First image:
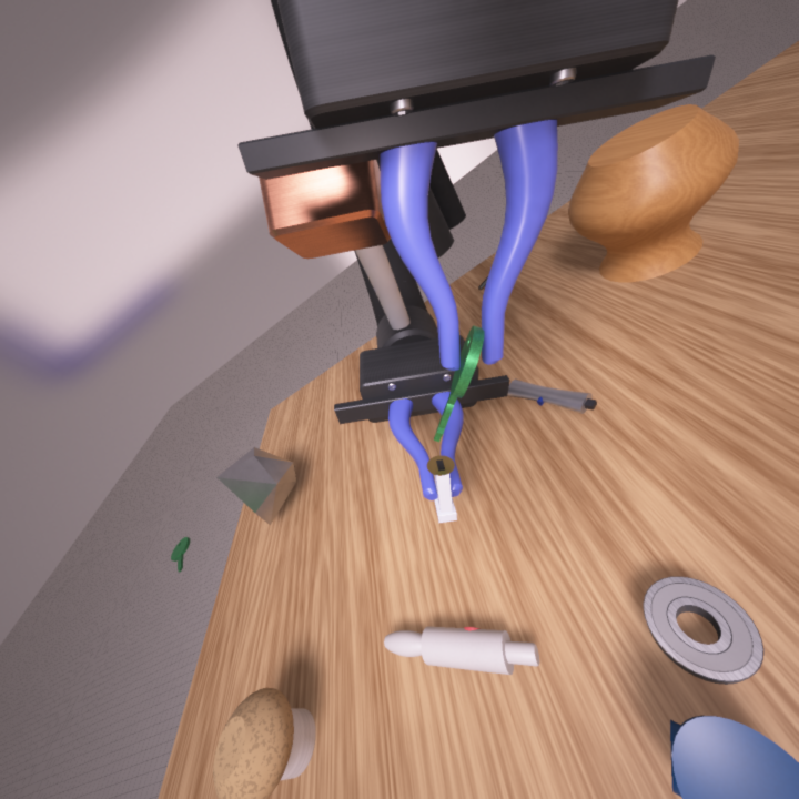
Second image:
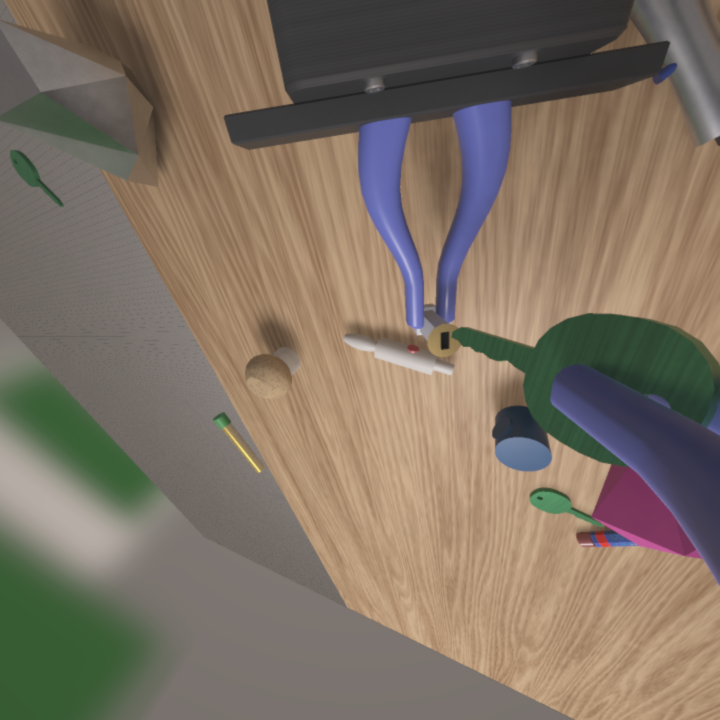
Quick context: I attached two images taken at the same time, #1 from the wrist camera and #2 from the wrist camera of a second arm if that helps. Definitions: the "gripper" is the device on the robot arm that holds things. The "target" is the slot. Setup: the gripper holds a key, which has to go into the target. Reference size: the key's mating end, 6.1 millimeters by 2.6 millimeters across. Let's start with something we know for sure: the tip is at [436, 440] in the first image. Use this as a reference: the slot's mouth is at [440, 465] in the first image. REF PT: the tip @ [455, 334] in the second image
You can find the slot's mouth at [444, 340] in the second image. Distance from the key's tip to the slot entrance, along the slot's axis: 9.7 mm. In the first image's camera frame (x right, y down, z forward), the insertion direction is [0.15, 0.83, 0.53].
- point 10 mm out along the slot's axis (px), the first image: [438, 447]
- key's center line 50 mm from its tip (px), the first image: [478, 329]
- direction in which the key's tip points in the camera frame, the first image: [-0.23, 0.83, 0.51]
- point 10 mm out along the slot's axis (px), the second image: [455, 351]
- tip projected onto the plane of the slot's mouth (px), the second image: [445, 325]
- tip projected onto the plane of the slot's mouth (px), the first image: [438, 456]
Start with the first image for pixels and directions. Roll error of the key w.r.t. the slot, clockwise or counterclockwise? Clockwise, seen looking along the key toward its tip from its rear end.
clockwise
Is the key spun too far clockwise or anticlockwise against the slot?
clockwise
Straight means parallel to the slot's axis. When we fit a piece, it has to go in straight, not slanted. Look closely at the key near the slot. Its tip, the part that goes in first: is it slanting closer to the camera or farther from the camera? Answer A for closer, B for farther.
A
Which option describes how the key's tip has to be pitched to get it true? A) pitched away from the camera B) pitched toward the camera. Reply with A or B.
A
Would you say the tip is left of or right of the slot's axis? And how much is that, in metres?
left, 0.001 m
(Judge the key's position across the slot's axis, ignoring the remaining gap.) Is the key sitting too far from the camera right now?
Yes
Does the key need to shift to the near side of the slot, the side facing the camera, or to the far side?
near
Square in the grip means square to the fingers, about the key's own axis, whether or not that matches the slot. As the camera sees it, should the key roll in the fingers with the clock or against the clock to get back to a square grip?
against the clock
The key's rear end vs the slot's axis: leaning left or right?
right
